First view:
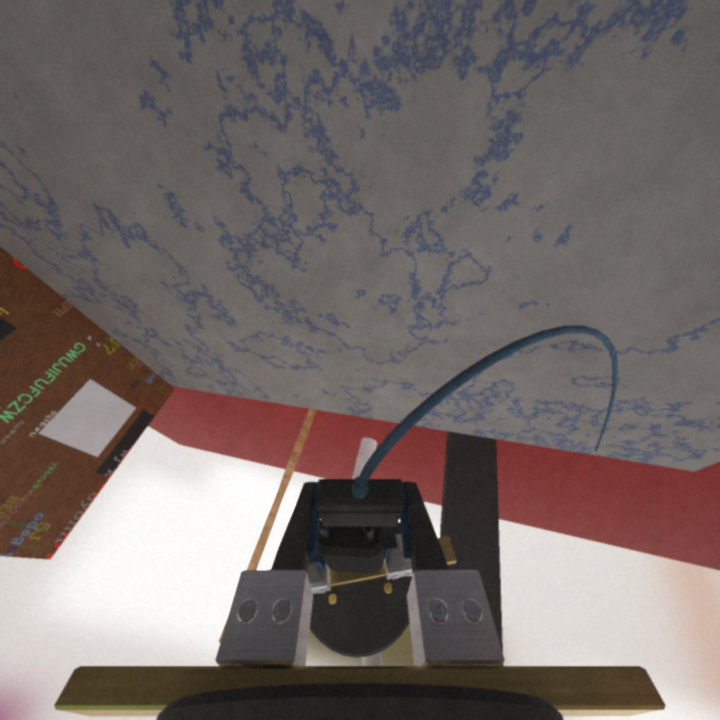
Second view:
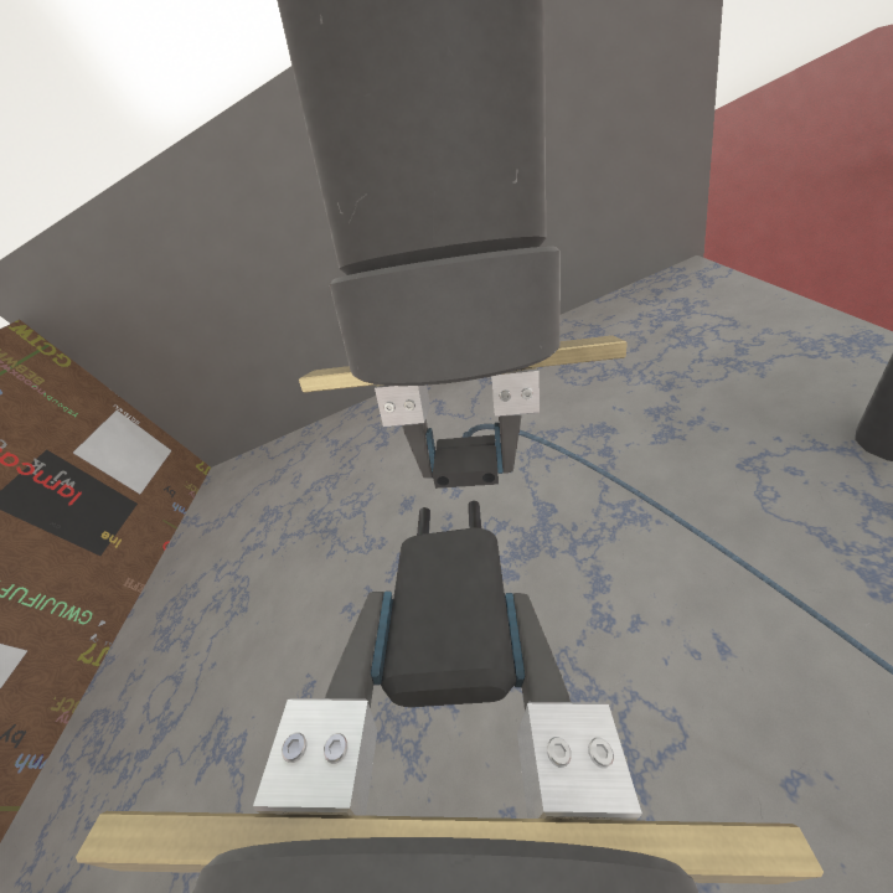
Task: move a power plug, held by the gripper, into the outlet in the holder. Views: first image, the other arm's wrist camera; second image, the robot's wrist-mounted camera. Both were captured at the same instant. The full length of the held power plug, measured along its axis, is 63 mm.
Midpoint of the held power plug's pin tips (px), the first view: [345, 525]
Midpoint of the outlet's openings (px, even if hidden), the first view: [360, 514]
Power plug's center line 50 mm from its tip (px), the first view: [353, 552]
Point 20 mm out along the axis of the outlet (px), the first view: [360, 528]
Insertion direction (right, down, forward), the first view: [0.00, -0.69, -0.72]
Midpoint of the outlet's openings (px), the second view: [465, 479]
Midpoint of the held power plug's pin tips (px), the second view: [449, 507]
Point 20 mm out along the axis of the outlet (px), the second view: [464, 516]
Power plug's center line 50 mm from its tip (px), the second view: [447, 642]
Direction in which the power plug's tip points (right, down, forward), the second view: [0.01, -0.58, 0.81]
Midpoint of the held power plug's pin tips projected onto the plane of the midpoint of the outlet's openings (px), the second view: [451, 480]
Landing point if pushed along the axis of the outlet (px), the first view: [343, 514]
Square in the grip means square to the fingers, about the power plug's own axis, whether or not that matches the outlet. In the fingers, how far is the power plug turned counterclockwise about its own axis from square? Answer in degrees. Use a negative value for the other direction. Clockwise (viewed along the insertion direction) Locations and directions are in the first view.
12
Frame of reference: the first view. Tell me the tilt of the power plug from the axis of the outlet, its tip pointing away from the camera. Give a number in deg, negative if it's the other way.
1
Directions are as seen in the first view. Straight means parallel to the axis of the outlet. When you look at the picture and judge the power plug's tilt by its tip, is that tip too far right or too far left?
The tip is too far left.
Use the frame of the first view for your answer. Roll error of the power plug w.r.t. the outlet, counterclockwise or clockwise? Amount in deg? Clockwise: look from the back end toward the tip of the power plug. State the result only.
Counterclockwise, 3°
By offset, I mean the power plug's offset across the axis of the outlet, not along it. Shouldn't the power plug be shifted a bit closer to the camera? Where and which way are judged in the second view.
Yes
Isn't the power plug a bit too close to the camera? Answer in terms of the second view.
No
